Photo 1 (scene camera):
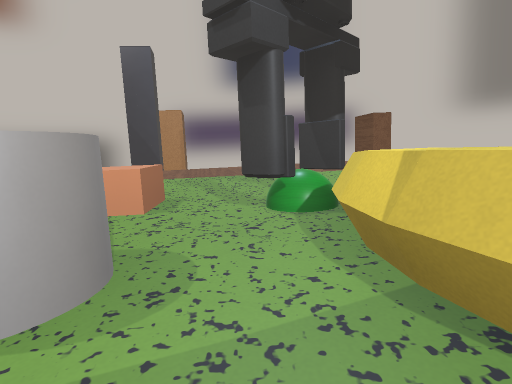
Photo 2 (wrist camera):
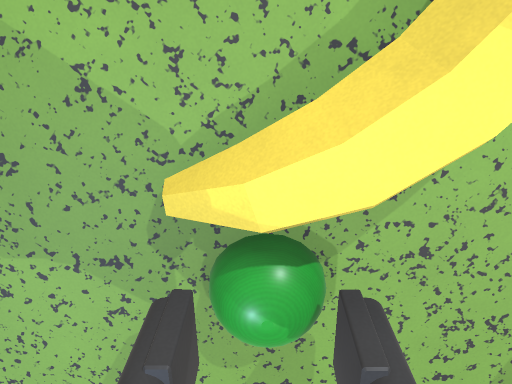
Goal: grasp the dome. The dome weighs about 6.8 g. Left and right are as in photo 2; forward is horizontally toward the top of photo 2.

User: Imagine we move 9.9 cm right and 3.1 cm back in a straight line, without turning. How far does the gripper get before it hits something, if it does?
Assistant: About 1.3 cm
